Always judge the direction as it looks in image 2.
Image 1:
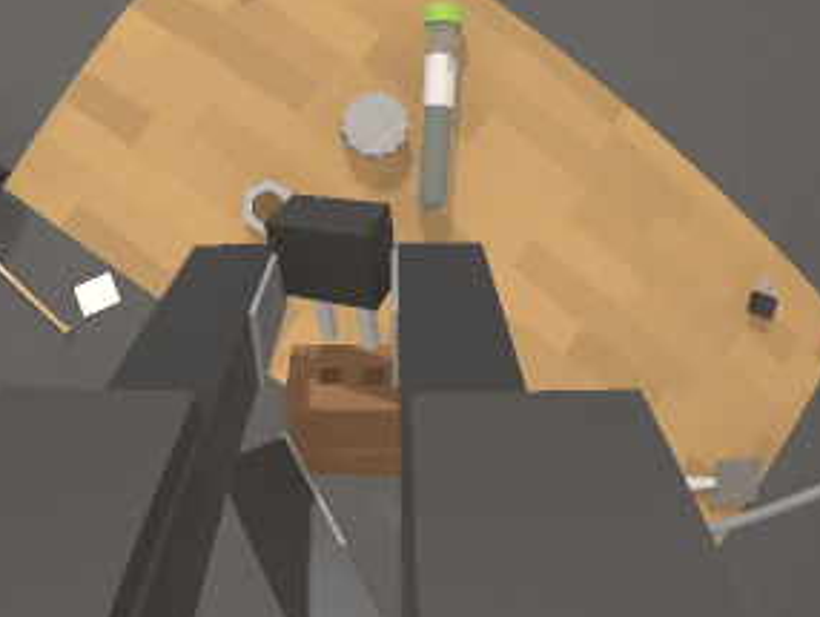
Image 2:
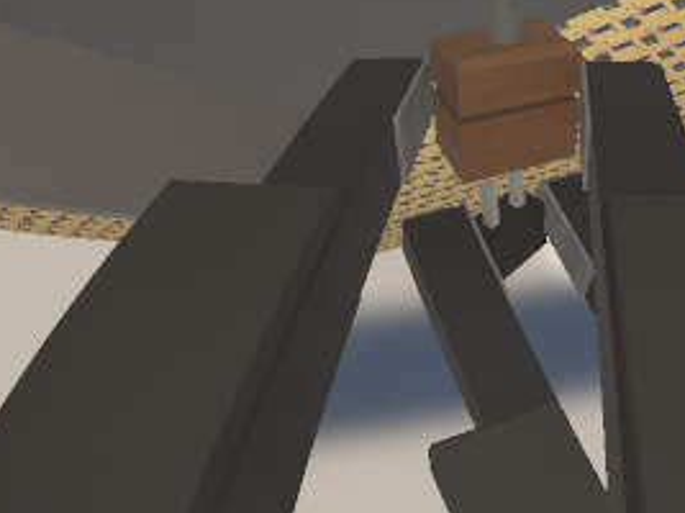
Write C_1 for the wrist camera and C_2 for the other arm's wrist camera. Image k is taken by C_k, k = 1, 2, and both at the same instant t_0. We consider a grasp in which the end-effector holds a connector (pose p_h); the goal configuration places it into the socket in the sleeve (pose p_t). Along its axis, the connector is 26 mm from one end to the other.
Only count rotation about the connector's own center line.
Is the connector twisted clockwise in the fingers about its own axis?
no
